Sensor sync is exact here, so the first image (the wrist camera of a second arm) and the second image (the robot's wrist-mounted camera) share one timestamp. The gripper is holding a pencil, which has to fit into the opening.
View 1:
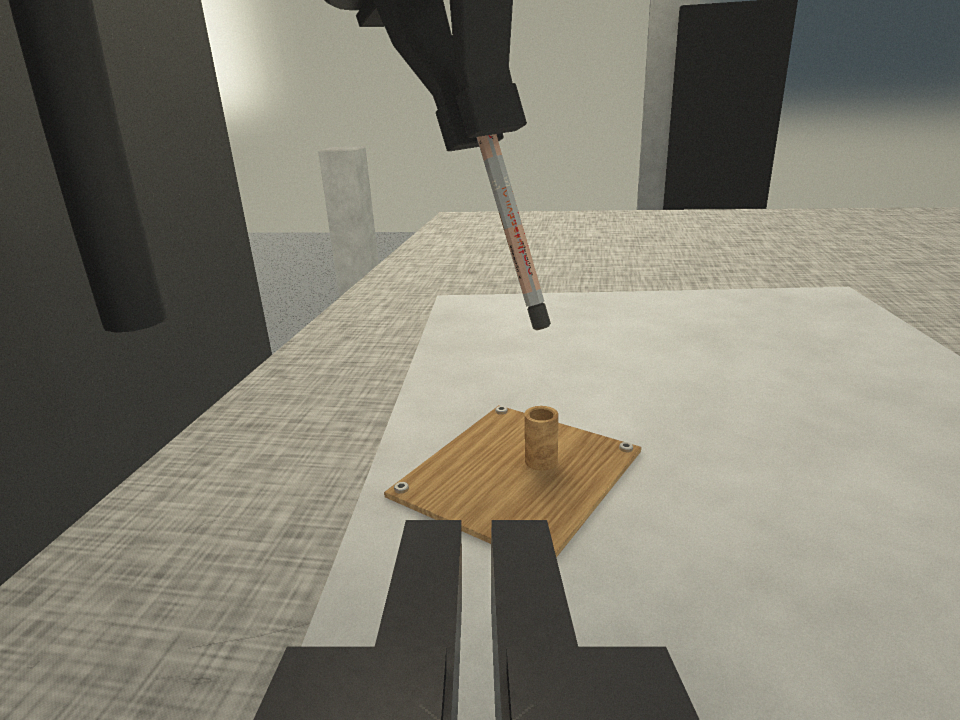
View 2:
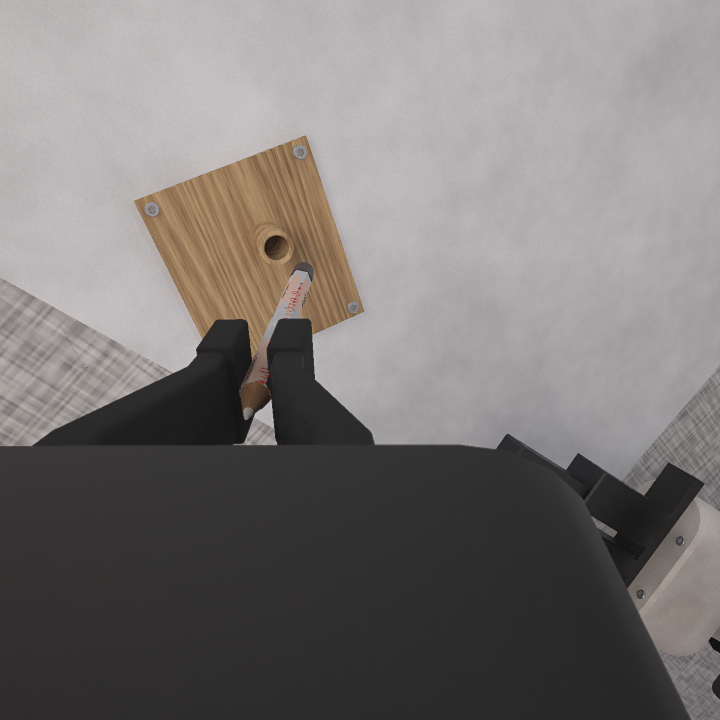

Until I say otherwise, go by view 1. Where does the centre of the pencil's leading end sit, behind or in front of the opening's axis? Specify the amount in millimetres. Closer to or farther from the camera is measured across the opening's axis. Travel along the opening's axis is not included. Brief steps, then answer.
View 1: leading end at (542, 328), opening at (541, 413)
View 2: leading end at (303, 271), opening at (276, 248)
Let g be the gap along the axis, d the offset away from view 1's camera, and s the offset to the right in view 1
s ≈ 0.4 mm
In view 1 it looks 35.6 mm out along the axis: 0.87 g + 0.49 d = 35.6
In view 2 it looks 13.0 mm out along the axis: 0.29 g - 0.95 d - 0.07 s = 13.0
Solving: g = 41.5 mm, d = -1.0 mm
Answer: In front, 1.0 mm

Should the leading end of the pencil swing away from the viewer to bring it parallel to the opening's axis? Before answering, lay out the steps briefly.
If it were straight, the pencil would be seen about 68° from end-on
It's seen about 84° from end-on
Its tail end leans 84 - 68 = 16° away from the viewer, so its leading end points toward the viewer
Answer: Yes

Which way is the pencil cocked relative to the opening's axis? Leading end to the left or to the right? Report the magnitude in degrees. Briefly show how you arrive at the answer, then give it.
Leading end at (542, 328)
50 mm back along its center line: (508, 210)
If it were straight, that would be at (542, 206)
The difference has a component of 35.2 px to the left
At about 2.54 px/mm, that's 35.2 / 2.54 = 13.9 mm
Its tail end leans asin(13.9 / 50) = 16° that way, so its leading end points to the right
Answer: Right, 16°
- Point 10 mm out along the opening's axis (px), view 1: (541, 394)
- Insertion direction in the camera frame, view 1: [0.04, 0.91, 0.42]
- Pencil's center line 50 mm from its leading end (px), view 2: (284, 321)
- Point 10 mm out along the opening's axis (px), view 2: (282, 253)
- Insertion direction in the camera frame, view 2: [-0.34, -0.37, 0.86]
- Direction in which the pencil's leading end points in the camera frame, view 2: [0.03, -0.43, 0.90]
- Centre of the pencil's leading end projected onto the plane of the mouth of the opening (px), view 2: (279, 248)
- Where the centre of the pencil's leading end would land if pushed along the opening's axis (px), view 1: (542, 414)

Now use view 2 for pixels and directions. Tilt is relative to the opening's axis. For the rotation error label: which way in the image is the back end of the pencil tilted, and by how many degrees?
Left, 22°
